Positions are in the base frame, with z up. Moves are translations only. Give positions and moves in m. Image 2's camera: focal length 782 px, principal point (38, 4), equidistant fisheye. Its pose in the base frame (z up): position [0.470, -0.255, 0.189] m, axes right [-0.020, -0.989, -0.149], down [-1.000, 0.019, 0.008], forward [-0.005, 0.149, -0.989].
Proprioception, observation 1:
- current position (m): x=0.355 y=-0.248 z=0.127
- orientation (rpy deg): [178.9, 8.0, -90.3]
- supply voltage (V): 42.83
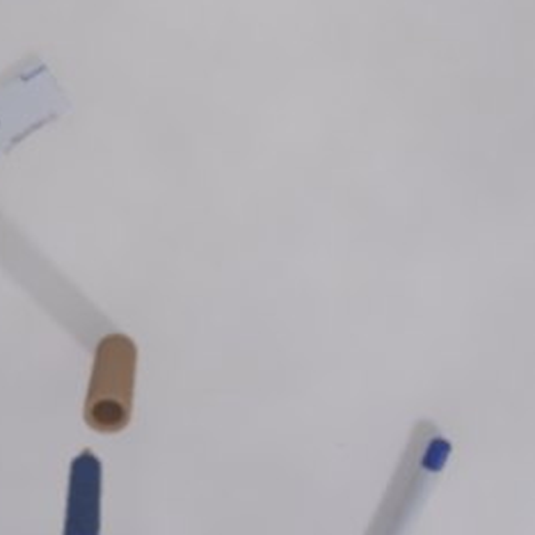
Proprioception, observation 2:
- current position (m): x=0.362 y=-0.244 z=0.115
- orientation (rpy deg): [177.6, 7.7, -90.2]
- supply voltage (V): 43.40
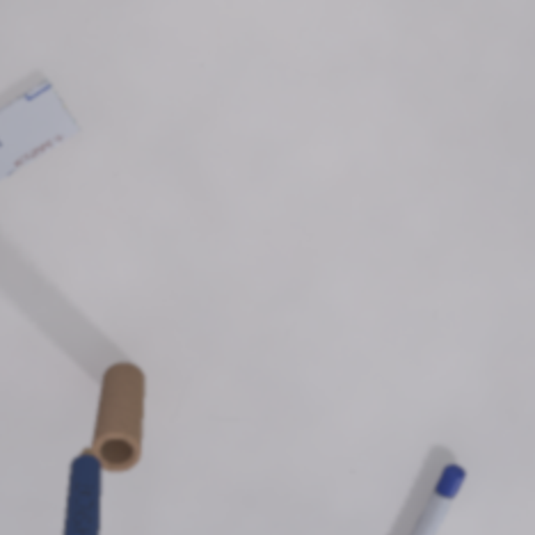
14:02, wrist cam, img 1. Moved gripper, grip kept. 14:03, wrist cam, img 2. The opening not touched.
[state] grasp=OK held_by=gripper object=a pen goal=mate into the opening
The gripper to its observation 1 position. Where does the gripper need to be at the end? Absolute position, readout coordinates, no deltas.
x=0.355 y=-0.248 z=0.127
